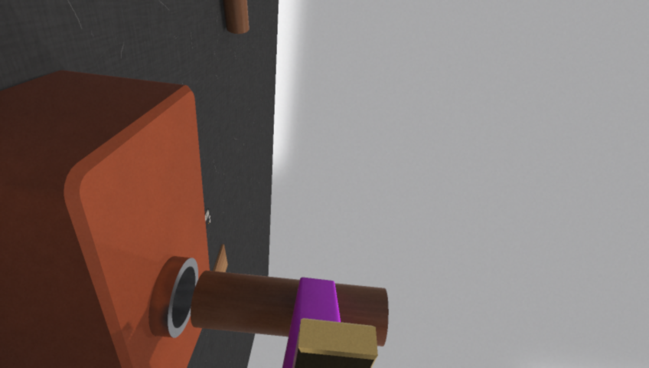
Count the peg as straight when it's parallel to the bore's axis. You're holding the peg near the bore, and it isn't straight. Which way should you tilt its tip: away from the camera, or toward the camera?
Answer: toward
